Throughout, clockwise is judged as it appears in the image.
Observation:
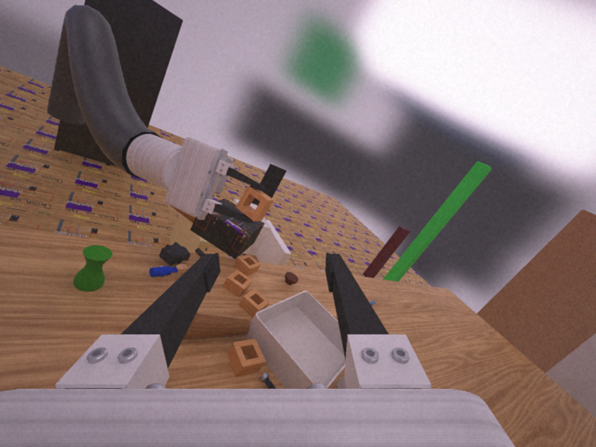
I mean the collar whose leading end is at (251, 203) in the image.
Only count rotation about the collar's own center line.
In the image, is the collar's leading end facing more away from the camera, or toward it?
toward
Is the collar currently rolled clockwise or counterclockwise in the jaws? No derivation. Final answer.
clockwise
